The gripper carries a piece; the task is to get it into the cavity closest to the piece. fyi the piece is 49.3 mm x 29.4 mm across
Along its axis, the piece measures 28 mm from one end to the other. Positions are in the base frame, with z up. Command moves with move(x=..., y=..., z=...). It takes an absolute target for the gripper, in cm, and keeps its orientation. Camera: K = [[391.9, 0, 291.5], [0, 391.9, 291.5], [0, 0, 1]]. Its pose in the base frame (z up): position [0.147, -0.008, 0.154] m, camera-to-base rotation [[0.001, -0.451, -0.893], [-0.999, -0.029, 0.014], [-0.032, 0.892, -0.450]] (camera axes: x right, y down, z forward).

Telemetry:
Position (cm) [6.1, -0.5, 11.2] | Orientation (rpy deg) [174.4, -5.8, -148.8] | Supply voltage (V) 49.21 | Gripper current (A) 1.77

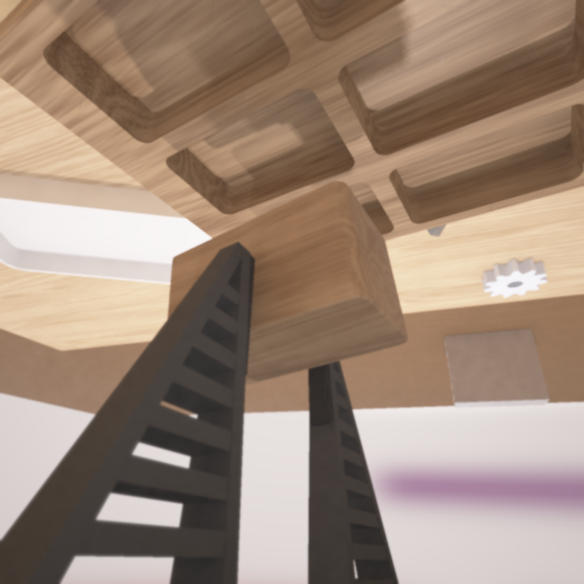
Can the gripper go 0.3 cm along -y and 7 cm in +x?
move(x=13.1, y=-0.8, z=11.2)
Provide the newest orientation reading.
[174.4, -5.8, -148.8]
